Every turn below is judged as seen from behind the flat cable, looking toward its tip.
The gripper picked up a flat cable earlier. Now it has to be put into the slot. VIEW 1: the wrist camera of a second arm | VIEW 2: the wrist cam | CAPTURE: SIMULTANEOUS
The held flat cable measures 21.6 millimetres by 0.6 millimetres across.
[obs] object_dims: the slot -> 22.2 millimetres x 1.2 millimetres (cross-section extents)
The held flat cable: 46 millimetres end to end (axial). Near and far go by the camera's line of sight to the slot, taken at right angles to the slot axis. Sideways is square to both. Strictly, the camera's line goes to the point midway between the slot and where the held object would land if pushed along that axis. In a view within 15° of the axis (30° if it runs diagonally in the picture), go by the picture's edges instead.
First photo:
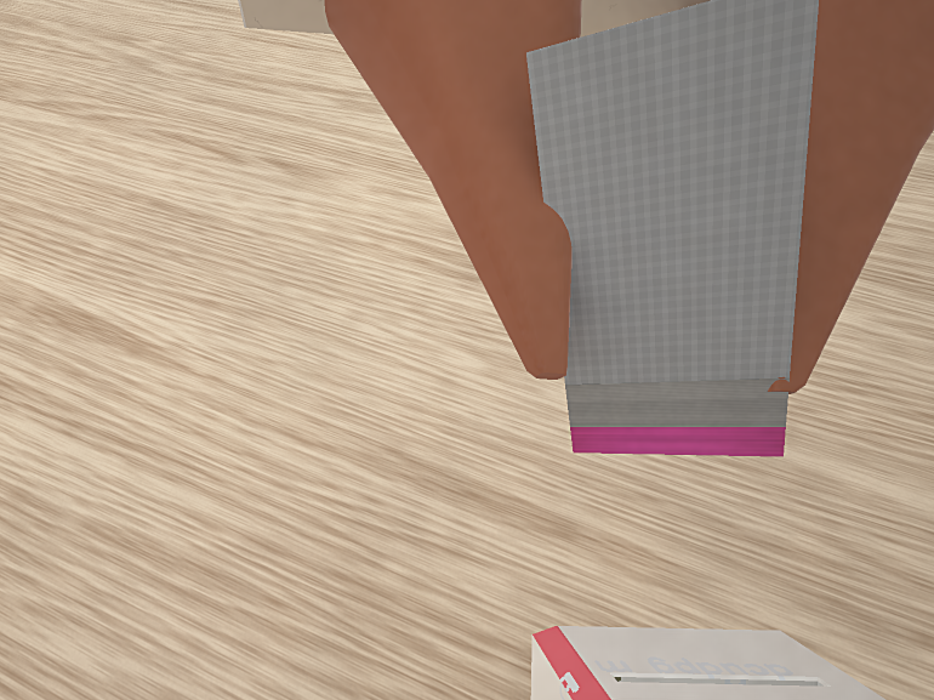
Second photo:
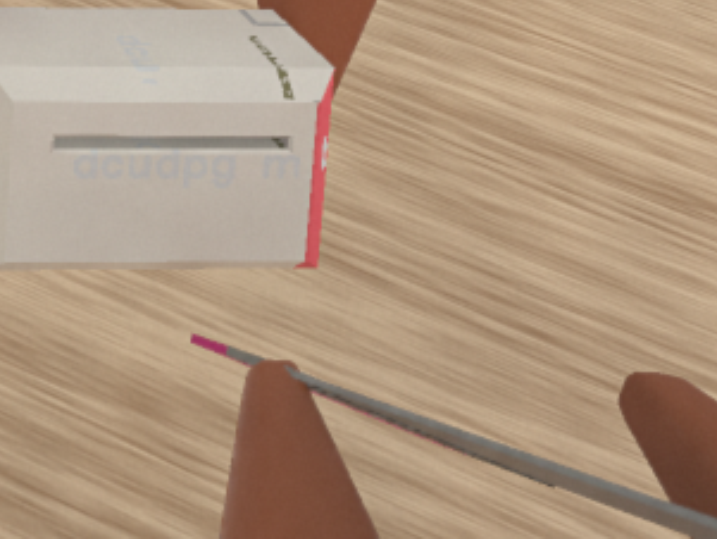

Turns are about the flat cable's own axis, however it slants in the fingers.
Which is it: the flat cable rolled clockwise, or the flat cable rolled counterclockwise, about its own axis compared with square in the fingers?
clockwise

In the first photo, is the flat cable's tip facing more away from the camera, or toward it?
away
